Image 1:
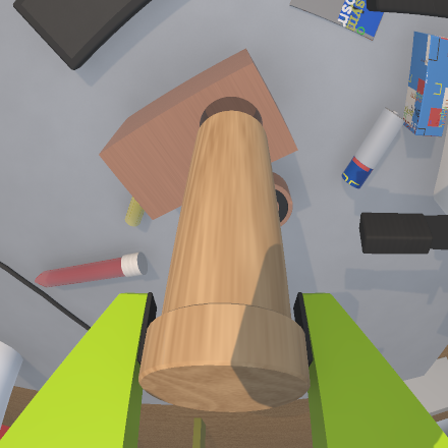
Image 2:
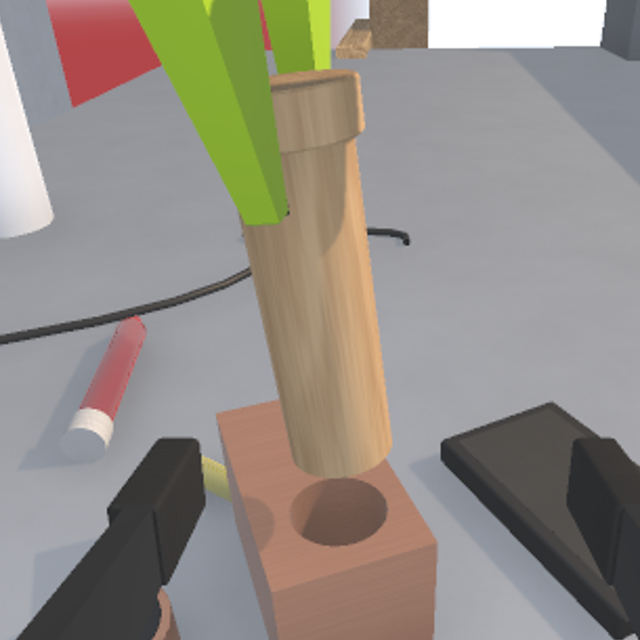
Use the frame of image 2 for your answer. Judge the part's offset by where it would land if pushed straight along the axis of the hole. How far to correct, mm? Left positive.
1.8 mm

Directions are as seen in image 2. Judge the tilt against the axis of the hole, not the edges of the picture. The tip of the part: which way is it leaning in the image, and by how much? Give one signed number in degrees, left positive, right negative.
-5.1°

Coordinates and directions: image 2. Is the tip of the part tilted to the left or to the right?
The tip is tilted to the right.

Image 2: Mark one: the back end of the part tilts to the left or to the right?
left

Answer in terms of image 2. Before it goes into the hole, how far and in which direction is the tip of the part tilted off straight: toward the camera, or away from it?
2.6° toward the camera

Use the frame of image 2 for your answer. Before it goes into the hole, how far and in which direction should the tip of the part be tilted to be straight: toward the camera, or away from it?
2.6° away from the camera

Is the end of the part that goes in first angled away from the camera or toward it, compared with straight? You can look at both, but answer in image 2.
toward
